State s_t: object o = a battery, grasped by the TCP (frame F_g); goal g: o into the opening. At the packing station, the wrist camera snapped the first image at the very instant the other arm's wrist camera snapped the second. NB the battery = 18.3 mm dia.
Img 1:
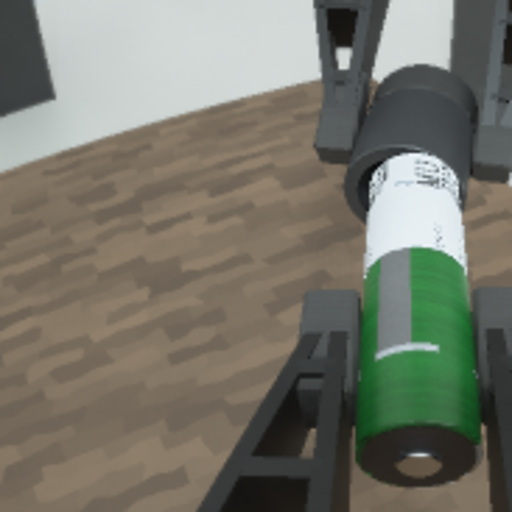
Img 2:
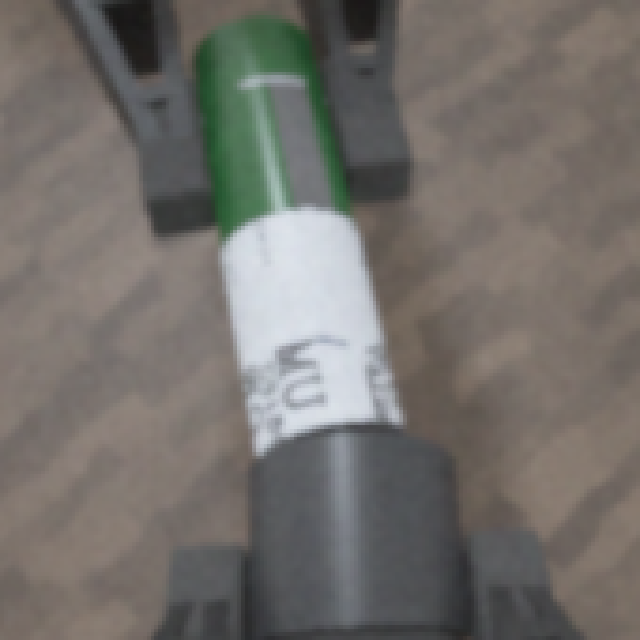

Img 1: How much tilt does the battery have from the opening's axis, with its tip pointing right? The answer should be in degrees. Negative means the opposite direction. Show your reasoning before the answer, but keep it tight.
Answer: Tip at (414, 189)
50 mm back along its center line: (417, 377)
If it were straight, that would be at (368, 388)
The difference has a component of 44.1 px right
At about 6.35 px/mm, that's 44.1 / 6.35 = 6.9 mm
Its back end leans asin(6.9 / 50) = 8° that way, so its tip points left
So: -8

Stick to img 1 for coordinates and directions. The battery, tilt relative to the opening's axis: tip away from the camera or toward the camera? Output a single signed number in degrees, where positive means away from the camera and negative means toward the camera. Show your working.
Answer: If it were straight, the battery would be seen about 40° from end-on
It's seen about 35° from end-on
Its back end leans 40 - 35 = 5° toward the camera, so its tip points away from the camera
So: 5

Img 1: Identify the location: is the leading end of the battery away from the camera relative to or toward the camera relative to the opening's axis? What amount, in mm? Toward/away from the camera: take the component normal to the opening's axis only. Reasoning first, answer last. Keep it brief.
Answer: Img 1: tip at (414, 189), opening at (403, 195)
Img 2: tip at (331, 449), opening at (351, 469)
Let g be the gap along the axis, d the offset away from img 1's camera, and s the offset to the right in img 1
s ≈ 1.8 mm
In img 1 it looks -1.9 mm out along the axis: 0.66 g + 0.75 d - 0.01 s = -1.9
In img 2 it looks 2.7 mm out along the axis: 0.94 g - 0.34 d - 0.05 s = 2.7
Solving: g = 1.6 mm, d = -3.9 mm
So: toward, 3.9 mm
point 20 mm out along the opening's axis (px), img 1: (387, 262)
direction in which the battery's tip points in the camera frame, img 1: [-0.02, -0.72, 0.70]
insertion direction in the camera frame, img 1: [0.14, -0.76, 0.63]
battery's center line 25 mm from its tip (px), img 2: (295, 274)
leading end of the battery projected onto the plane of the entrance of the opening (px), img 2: (332, 460)
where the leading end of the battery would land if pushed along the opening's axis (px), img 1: (415, 184)
